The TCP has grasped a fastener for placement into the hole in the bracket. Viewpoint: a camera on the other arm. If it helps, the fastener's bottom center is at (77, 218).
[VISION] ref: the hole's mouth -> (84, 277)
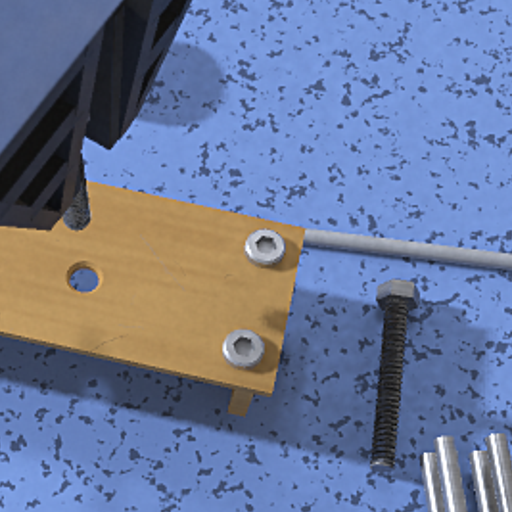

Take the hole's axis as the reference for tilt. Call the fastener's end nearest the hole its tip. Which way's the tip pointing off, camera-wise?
Away from the camera.
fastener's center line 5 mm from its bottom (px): (74, 203)
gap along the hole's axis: 17.6 mm
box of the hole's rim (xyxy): [69, 264, 99, 290]
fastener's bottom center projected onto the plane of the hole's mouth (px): (77, 276)
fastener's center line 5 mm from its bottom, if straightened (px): (76, 199)
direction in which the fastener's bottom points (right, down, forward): [0.04, 0.24, 0.97]
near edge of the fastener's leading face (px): (77, 231)
